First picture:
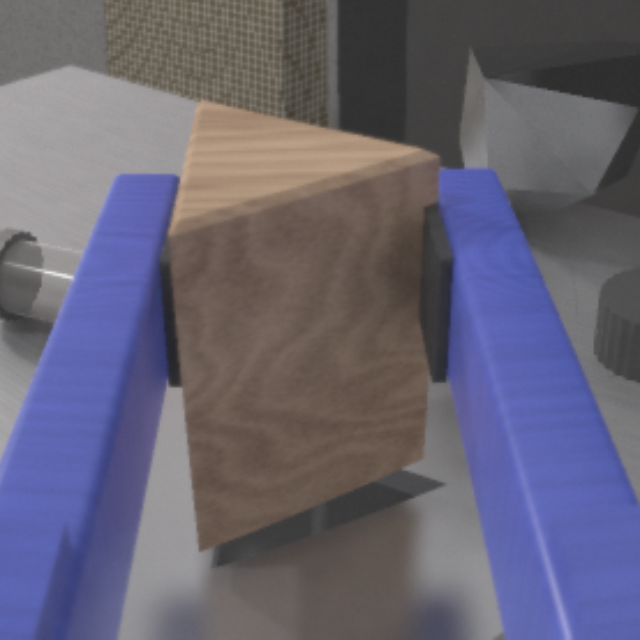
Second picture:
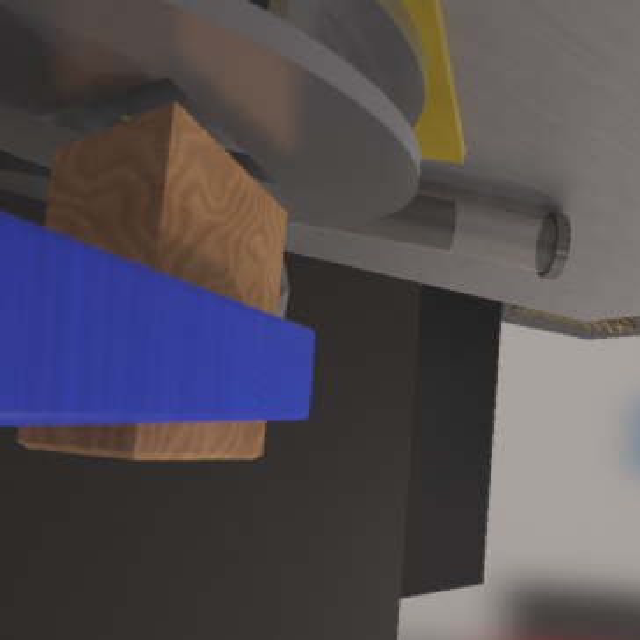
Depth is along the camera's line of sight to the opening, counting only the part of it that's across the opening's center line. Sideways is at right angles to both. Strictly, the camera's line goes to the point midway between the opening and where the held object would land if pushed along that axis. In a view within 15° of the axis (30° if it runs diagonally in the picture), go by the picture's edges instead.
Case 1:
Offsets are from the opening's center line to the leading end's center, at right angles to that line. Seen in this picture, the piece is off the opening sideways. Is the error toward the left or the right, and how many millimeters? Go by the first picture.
Toward the left, 3.2 mm
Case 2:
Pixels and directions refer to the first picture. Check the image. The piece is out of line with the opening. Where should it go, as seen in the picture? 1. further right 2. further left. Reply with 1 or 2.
1
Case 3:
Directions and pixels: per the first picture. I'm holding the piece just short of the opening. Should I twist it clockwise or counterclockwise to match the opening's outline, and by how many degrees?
Clockwise, 3 degrees.
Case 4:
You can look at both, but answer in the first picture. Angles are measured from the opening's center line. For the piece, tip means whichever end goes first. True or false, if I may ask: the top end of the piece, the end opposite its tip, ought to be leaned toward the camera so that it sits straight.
False
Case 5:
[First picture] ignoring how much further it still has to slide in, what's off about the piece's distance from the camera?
it's too close
